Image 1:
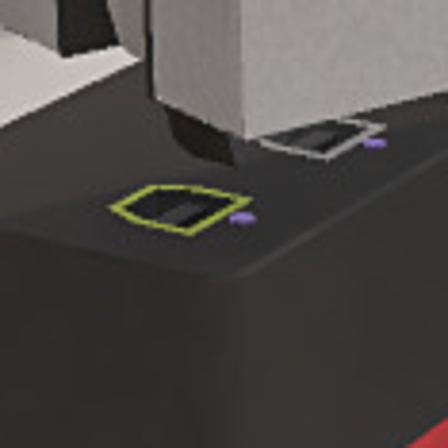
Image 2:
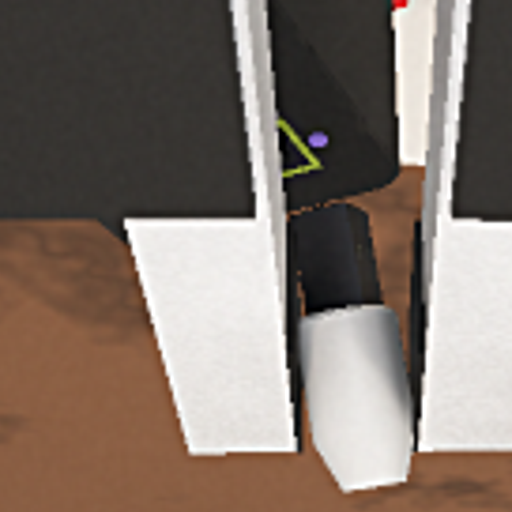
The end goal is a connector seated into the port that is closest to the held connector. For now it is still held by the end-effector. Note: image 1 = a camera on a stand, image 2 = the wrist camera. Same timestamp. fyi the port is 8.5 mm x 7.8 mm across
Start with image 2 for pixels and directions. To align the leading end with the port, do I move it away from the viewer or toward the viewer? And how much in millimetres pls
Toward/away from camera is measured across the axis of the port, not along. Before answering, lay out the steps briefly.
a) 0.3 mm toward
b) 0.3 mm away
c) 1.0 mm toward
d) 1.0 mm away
Image 2: leading end at [326, 211], port at [266, 153]
Image 1: leading end at [227, 131], port at [176, 206]
Let g be the gap along the axis, d the offset away from image 2's camera, and s the offset to the right in image 2
s ≈ 6.8 mm
In image 2 it looks 6.4 mm out along the axis: 0.82 g + 0.57 d - 0.01 s = 6.4
In image 1 it looks 4.4 mm across the axis (right is positive): -0.86 d + 0.52 s = 4.4
Solving: g = 8.6 mm, d = -1.0 mm
So: d
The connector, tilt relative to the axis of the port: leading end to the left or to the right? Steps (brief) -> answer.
Leading end at [326, 211]
30 mm back along its center line: [372, 470]
If it were straight, that would be at [332, 451]
The difference has a component of 42.6 px to the right
At about 8.99 px/mm, that's 42.6 / 8.99 = 4.7 mm
Its tail end leans asin(4.7 / 30) = 9° that way, so its leading end points to the left
So: Left
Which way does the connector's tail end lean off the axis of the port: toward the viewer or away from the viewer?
Away
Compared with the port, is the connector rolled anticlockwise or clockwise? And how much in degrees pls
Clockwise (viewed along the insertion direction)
4° clockwise
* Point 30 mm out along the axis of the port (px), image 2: [268, 384]
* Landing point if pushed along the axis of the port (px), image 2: [325, 148]
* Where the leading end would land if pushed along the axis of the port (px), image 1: [228, 228]
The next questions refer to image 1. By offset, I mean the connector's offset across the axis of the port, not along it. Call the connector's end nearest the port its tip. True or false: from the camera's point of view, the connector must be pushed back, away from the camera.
True
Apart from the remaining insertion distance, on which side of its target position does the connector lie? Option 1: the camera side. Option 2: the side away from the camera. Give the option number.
1
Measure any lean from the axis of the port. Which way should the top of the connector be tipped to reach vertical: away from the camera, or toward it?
away
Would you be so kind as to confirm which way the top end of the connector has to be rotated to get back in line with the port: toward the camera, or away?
Away
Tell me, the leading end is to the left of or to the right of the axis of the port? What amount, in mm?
4.5 mm right
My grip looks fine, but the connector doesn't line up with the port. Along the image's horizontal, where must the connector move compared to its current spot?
To the left of it.
